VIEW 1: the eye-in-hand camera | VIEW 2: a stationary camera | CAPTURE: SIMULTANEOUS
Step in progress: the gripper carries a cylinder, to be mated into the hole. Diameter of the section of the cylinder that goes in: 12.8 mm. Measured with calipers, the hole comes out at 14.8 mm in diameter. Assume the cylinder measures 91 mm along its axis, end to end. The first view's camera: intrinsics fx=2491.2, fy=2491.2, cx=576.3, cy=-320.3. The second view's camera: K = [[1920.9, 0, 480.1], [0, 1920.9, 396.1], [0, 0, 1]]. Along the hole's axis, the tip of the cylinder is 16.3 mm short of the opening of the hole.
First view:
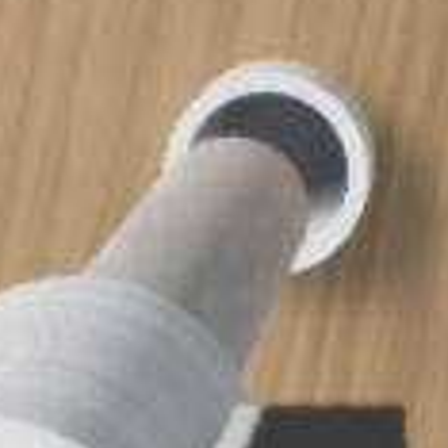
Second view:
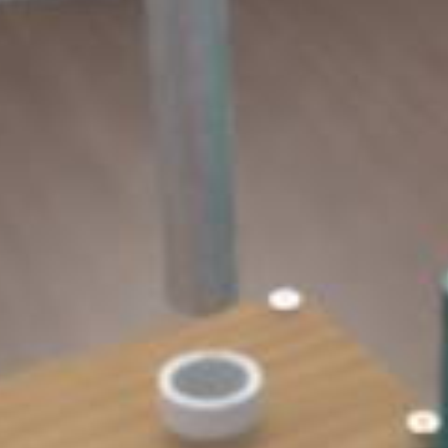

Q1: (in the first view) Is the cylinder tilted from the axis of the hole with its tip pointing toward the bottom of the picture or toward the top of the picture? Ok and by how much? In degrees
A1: 0 degrees
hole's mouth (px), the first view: (266, 173)
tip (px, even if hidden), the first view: (232, 212)
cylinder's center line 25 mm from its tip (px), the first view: (185, 286)
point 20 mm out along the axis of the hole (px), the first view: (235, 222)
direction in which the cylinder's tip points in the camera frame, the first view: [0.00, 0.00, 1.00]
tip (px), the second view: (203, 299)
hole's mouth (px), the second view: (209, 378)
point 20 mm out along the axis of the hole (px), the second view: (204, 283)
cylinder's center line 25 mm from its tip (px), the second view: (196, 173)
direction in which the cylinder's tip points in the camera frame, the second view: [-0.03, 0.83, 0.56]
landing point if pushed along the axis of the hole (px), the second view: (207, 376)
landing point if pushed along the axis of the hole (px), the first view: (257, 173)
